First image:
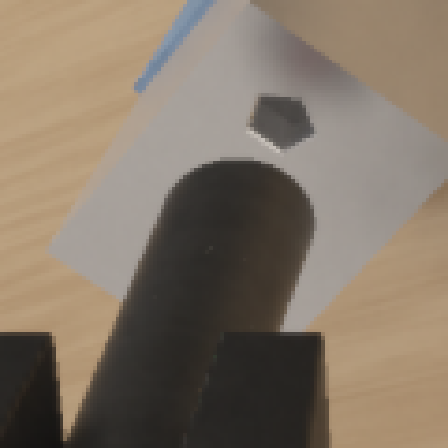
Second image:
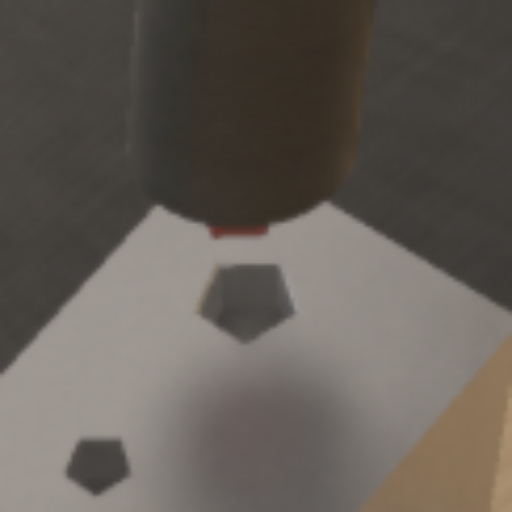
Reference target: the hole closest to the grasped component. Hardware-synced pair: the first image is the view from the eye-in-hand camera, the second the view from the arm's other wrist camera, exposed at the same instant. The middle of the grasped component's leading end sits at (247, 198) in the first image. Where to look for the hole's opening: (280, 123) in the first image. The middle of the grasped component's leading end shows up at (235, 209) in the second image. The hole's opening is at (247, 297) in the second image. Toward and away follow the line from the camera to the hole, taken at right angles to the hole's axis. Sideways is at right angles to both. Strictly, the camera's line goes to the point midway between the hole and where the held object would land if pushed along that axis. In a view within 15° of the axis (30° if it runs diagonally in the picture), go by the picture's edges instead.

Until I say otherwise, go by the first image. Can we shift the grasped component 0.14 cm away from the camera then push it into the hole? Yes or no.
No. That move goes the wrong way. Swing the grasped component's rear end 2 degrees left and 9 degrees away from the camera, pivoting on its leading end. Roll it 28 degrees counterclockwise, as seen from its rear end. Move the grasped component 0.14 cm toward the camera. Then slide it straight in.
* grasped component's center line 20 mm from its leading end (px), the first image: (203, 313)
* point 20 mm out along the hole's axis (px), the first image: (222, 246)
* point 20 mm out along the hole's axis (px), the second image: (239, 84)
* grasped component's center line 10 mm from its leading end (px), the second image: (248, 78)
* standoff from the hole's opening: 1.07 cm
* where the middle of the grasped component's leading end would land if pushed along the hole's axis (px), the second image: (240, 315)
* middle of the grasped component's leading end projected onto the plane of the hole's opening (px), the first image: (277, 134)
